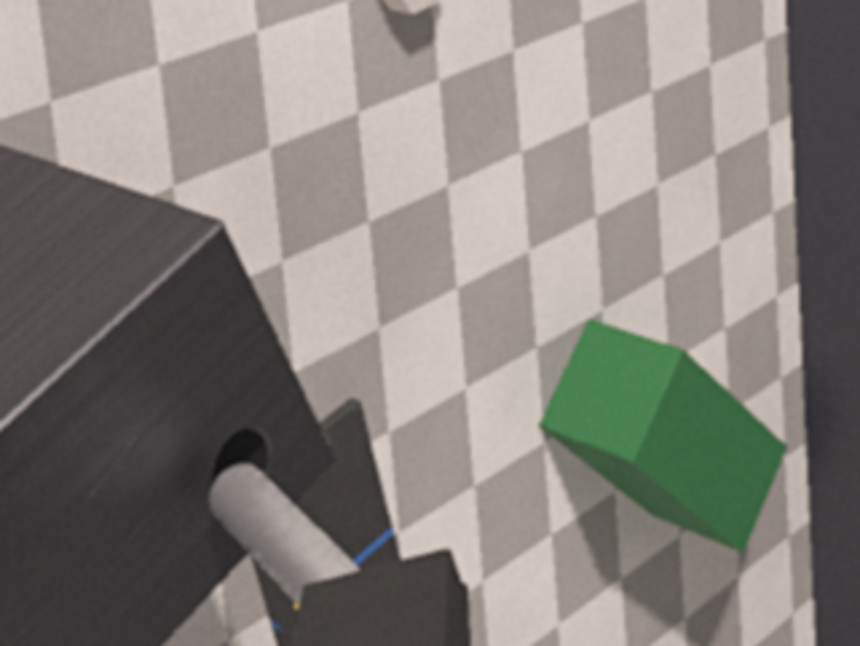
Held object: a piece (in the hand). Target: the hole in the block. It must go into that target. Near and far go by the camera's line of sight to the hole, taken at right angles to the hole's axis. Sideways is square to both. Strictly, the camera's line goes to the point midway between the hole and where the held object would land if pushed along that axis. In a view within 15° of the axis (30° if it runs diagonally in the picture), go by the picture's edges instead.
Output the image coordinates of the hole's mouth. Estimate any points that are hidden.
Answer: (242, 465)

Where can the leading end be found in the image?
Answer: (235, 491)

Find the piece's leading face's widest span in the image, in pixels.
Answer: 54 px

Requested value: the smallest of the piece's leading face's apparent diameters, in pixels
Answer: 41 px

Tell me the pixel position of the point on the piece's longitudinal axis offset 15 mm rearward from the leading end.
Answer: (303, 561)

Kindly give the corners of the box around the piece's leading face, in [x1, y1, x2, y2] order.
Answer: [211, 466, 258, 516]

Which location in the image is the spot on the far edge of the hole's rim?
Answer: (265, 477)

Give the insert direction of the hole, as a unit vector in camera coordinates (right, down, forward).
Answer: [-0.70, -0.09, 0.71]

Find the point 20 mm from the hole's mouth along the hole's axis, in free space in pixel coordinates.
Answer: (371, 528)

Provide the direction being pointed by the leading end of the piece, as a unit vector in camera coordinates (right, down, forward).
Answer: [-0.52, -0.18, 0.83]

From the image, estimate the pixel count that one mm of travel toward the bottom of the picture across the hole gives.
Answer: 9.8

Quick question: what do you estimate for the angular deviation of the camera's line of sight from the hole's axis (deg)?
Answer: 45°

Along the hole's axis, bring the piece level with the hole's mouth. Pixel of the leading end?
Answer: (212, 480)

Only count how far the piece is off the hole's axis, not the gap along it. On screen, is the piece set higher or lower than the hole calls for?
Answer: lower

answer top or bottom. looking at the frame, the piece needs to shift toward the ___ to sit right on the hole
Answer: top

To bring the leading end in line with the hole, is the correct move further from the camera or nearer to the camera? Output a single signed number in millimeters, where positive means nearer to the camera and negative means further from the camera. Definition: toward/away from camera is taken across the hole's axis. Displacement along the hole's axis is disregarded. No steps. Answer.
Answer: -3

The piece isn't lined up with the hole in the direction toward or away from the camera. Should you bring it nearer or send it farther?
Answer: Farther

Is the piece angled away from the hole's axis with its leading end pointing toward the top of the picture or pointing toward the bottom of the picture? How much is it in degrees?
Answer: Up, 11°

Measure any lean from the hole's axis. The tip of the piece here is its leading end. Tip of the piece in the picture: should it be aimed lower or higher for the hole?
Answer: lower

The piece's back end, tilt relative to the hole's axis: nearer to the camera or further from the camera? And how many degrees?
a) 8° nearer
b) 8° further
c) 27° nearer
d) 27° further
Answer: a

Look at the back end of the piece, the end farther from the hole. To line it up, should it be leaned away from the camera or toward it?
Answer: Away
